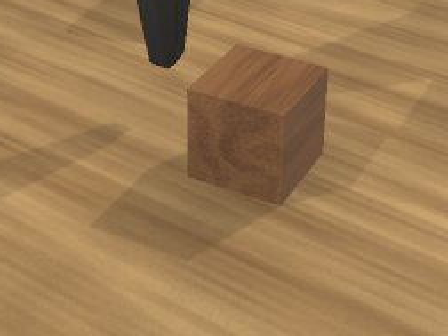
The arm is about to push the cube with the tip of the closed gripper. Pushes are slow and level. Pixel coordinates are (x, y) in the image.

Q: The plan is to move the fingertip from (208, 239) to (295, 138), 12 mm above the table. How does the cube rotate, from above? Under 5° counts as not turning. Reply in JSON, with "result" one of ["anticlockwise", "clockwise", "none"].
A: {"result": "anticlockwise"}
